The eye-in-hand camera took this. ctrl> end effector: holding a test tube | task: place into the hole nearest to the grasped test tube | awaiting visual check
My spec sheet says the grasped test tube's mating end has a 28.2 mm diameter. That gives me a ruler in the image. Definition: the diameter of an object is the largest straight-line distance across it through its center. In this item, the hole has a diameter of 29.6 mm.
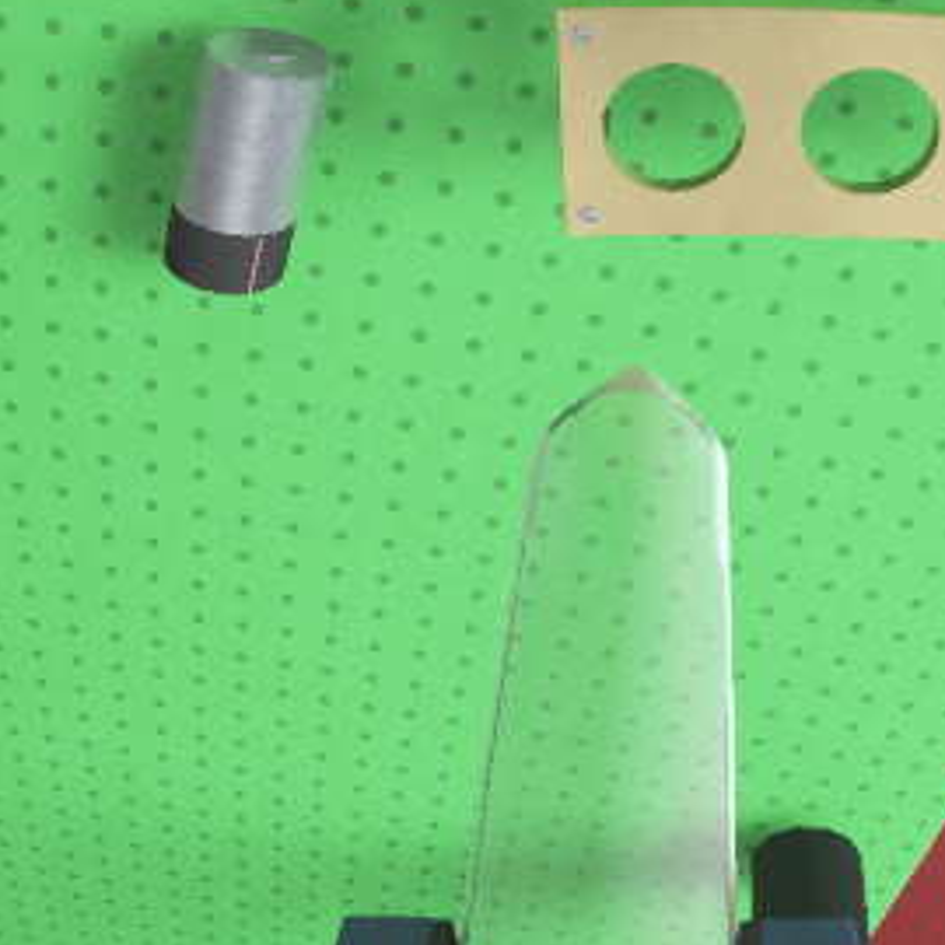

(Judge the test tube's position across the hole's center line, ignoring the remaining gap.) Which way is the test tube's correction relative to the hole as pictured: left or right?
Right
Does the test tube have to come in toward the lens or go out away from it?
in
